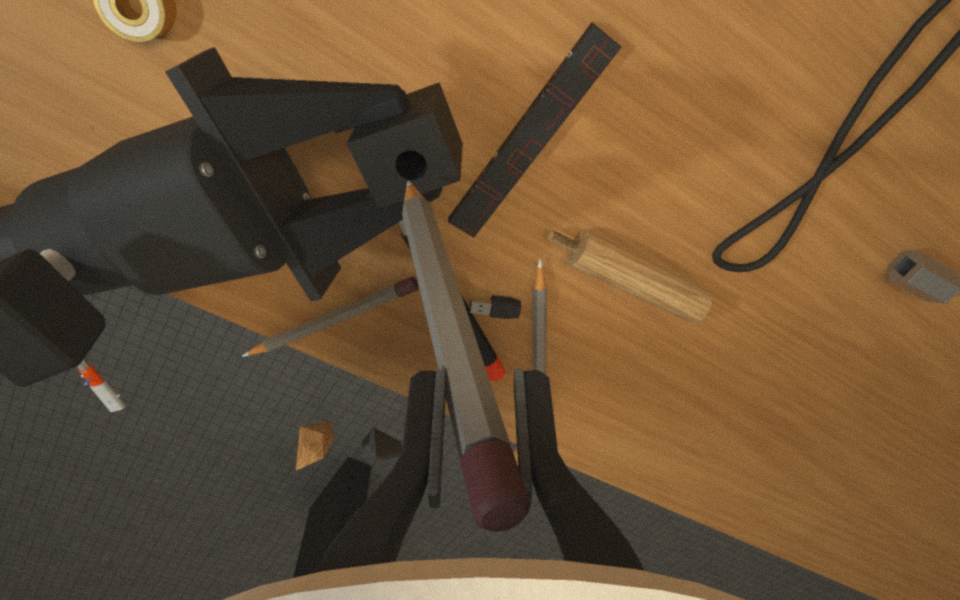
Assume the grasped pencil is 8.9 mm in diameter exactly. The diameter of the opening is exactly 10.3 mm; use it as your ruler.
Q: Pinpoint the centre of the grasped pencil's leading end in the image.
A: [408, 182]
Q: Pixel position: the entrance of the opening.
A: [411, 165]
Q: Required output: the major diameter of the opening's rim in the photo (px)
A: 32
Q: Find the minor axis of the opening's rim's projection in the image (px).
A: 29
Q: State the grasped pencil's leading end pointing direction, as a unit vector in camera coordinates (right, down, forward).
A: [-0.22, -0.57, 0.79]
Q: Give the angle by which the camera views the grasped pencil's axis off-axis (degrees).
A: 24.5
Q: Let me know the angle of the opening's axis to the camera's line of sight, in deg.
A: 23.0
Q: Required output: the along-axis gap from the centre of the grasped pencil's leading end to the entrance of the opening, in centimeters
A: 0.8
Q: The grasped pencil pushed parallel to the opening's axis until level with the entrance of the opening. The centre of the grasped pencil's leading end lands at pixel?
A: [411, 172]
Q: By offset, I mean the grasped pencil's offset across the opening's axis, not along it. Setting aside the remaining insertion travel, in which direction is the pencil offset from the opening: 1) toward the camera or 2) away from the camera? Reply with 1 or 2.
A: 2
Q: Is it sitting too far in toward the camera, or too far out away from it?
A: Too far out away from it
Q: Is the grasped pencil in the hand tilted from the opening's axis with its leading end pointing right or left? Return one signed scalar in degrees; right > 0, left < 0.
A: -11.8
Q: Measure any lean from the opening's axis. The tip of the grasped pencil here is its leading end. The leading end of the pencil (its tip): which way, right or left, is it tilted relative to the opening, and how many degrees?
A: Left, 11.8°
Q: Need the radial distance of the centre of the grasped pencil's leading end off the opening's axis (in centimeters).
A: 0.3
